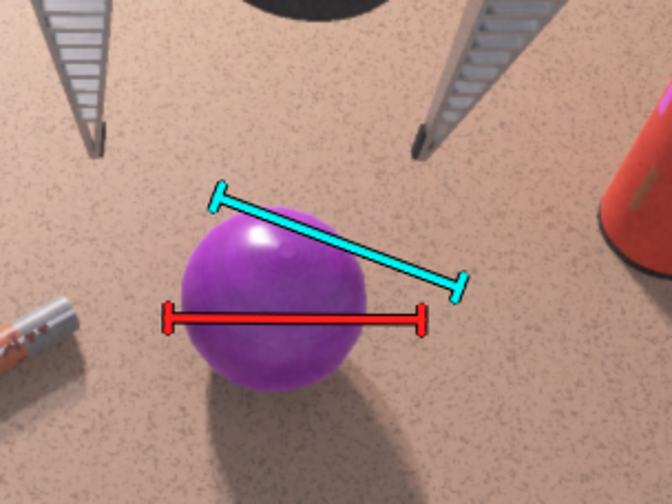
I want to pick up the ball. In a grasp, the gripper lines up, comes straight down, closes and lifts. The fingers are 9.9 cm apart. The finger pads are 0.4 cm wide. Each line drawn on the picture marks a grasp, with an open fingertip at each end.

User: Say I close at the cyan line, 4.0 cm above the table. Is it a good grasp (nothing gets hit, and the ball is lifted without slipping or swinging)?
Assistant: No.
